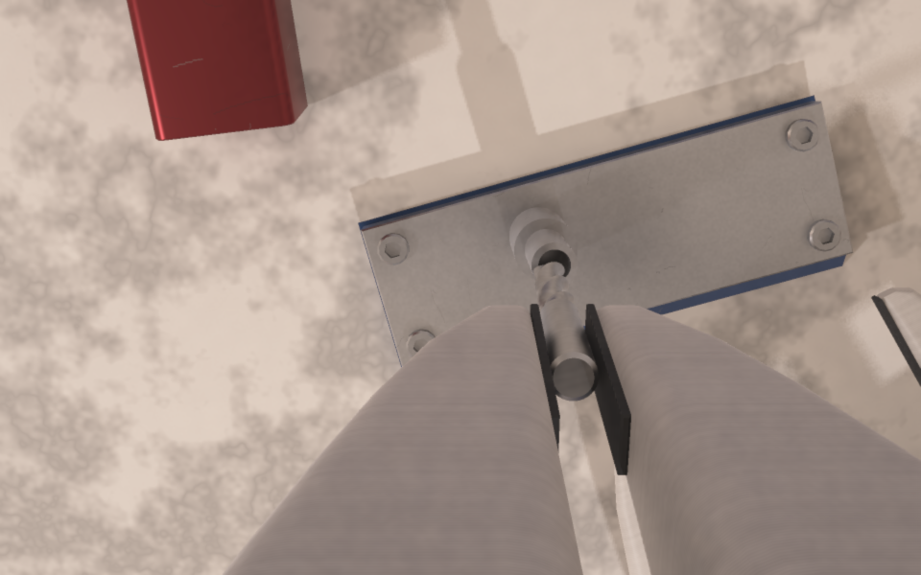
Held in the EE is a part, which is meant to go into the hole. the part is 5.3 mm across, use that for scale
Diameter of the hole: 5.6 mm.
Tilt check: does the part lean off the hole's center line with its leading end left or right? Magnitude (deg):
right, 3 degrees
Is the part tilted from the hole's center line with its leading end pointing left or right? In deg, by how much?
right, 3 degrees
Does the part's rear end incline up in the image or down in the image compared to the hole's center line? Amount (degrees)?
0 degrees
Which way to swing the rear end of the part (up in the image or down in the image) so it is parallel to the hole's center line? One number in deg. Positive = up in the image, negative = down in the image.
0
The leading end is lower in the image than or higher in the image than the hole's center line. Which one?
lower
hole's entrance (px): (554, 265)
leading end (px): (548, 271)
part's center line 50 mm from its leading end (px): (564, 339)
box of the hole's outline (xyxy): [538, 249, 570, 281]
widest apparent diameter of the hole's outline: 33 px
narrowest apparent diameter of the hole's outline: 32 px
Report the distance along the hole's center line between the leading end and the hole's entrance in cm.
Can't tell exactly when looking along the axis: roughly 0.00 to 1.10 cm. A side view would settle it.
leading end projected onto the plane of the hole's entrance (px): (547, 269)
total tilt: 3 degrees
